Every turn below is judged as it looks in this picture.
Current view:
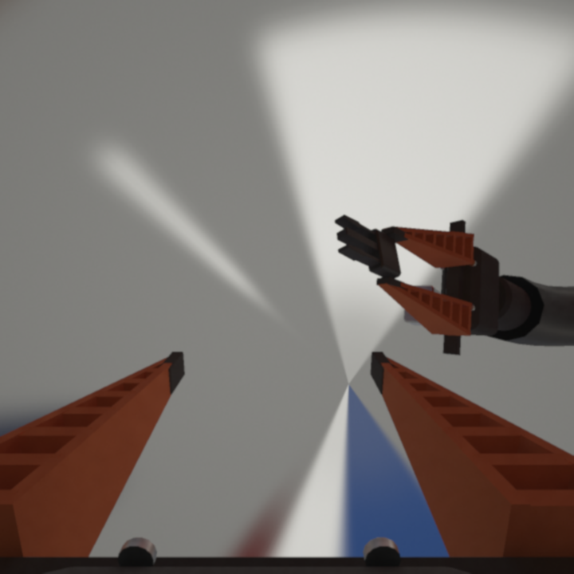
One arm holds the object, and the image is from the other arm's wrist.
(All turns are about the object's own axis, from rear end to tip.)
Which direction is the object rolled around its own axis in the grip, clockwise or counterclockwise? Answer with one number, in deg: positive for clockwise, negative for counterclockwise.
-16
